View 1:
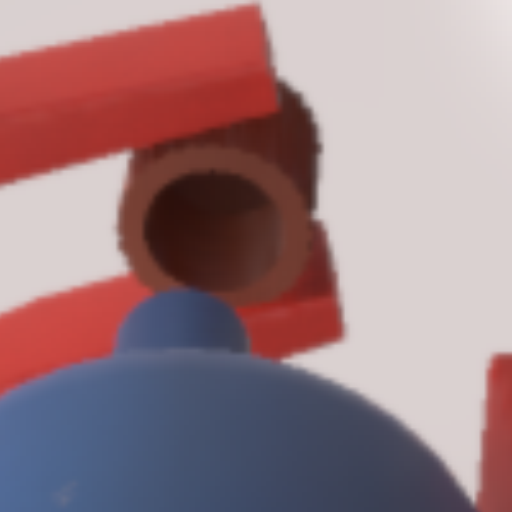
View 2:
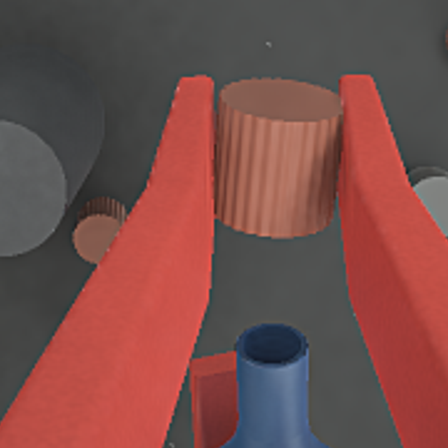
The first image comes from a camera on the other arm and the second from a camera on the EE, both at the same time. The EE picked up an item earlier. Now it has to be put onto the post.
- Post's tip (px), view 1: (182, 351)
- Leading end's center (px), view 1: (214, 232)
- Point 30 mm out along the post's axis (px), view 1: (182, 208)
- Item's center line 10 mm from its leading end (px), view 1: (223, 177)
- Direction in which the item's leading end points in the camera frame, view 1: [-0.08, 0.59, -0.80]
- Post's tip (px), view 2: (271, 344)
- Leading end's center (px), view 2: (271, 210)
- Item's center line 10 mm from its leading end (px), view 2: (278, 143)
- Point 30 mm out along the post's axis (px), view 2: (269, 170)
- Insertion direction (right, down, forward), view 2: [-0.01, 0.88, 0.47]
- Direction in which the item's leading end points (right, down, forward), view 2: [-0.11, 0.93, 0.34]
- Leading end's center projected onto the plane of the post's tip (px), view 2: (273, 332)
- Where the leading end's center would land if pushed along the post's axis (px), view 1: (217, 339)
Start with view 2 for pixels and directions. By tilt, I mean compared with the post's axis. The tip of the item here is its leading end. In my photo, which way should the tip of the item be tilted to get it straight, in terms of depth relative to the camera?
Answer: Away from the camera
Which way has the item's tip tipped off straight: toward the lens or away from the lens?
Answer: Toward the lens, by 7.5°.
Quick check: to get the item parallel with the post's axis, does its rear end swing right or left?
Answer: Left
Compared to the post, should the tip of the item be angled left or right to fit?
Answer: Right.
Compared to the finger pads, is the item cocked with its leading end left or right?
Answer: Left
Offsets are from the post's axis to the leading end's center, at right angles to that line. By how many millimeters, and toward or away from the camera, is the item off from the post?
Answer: 2.9 mm away from the camera.
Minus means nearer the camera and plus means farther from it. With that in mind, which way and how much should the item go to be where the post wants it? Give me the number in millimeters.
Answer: -2.9 mm
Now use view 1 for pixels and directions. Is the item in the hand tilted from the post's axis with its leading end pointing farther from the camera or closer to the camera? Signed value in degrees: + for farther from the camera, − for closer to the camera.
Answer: +7.8
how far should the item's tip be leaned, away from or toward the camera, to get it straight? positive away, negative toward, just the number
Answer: -7.8°
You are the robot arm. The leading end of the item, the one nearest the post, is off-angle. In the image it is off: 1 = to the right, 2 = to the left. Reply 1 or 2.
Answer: 2
